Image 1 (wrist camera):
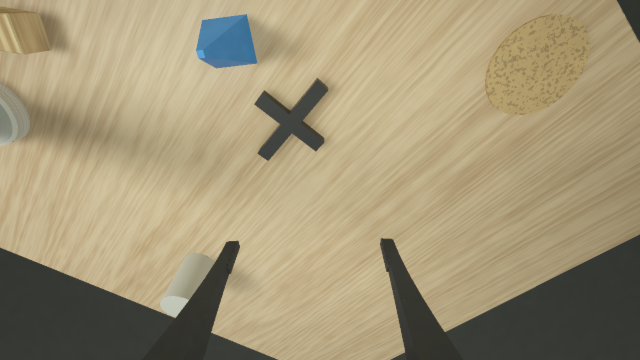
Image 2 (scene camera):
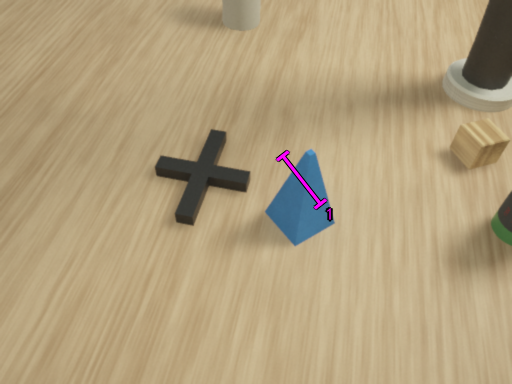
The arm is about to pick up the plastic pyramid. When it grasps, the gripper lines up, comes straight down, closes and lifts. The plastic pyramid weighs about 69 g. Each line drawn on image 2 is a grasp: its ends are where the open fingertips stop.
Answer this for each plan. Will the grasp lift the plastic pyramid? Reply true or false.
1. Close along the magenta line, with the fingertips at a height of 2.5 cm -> false
